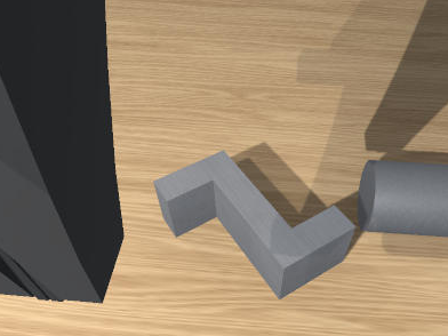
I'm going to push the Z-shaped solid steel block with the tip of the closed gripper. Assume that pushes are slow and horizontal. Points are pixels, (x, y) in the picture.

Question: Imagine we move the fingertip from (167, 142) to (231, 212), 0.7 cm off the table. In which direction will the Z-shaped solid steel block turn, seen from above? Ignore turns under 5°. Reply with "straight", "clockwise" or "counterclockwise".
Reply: straight
